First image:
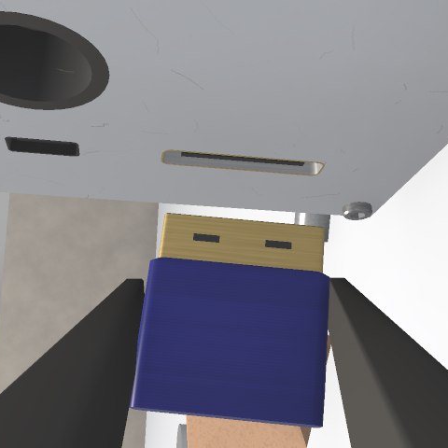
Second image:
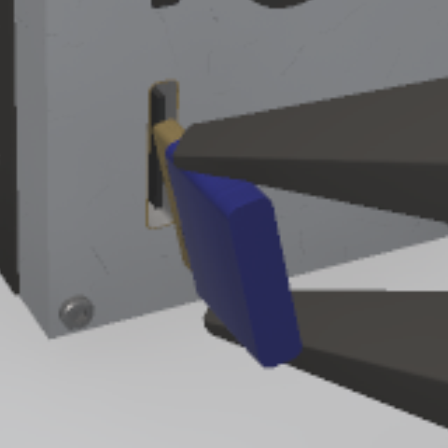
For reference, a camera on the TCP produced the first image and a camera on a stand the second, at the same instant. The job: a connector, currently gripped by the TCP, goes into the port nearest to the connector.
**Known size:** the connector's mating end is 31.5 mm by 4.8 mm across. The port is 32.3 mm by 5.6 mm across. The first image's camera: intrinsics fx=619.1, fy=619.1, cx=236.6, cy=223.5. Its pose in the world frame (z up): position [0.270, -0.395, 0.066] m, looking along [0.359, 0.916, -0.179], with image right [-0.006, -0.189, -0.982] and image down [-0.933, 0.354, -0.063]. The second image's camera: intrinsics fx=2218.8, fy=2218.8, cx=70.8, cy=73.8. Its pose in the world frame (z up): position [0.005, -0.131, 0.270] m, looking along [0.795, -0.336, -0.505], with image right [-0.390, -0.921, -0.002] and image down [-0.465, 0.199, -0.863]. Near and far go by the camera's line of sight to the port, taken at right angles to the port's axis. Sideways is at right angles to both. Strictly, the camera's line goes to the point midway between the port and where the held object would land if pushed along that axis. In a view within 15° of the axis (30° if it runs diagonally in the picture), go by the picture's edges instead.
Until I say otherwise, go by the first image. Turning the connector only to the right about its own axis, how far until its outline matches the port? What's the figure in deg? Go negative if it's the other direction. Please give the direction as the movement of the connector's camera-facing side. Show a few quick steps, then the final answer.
Across its leading end, its midline runs from [165, 216] to [324, 230]
Matched to the port, that would run from [165, 211] to [320, 235]
So it's rolled about 11° to the left
Final answer: 11
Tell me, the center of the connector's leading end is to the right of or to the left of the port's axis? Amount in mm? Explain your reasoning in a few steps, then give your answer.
Leading end at [244, 223], port at [243, 163]
Gap along the axis ≈ 12.2 mm
Pushed straight in, it lands at [243, 168]
Its miss has a component of 0.1 px to the right
Scale that way ≈ 4.92 px/mm
Offset = 0.1 / 4.92 = 0.0 mm
Final answer: 0.0 mm
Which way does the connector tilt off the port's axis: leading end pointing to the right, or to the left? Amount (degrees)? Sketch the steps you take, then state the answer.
Leading end at [244, 223]
30 mm back along its center line: [229, 378]
If it were straight, that would be at [246, 378]
The difference has a component of 16.9 px to the left
At about 5.54 px/mm, that's 16.9 / 5.54 = 3.1 mm
Its tail end leans asin(3.1 / 30) = 6° that way, so its leading end points to the right
Final answer: Right, 6°
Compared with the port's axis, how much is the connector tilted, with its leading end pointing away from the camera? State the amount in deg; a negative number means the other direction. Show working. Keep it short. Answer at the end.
If it were straight, the connector would be seen about 69° from end-on
It's seen about 69° from end-on
Its tail end leans 69 - 69 = 0°
Final answer: 0
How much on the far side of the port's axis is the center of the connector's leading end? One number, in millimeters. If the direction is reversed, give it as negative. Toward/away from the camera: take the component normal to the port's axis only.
2.2
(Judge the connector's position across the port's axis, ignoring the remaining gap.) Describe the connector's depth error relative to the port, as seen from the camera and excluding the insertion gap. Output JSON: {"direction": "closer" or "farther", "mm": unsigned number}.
{"direction": "farther", "mm": 2.2}
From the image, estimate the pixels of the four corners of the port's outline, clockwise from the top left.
[164, 150], [324, 163], [316, 175], [162, 162]
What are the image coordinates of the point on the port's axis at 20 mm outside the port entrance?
[244, 257]
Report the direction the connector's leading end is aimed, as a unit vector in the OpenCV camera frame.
[0.10, -0.93, 0.35]
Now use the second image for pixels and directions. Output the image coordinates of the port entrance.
[162, 155]
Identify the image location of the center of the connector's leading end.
[179, 192]
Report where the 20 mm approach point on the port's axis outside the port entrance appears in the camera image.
[208, 209]
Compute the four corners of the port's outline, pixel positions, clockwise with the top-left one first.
[150, 85], [177, 79], [173, 222], [147, 229]
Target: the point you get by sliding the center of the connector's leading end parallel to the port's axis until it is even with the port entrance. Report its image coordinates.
[151, 160]
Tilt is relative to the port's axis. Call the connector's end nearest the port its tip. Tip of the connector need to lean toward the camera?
Yes
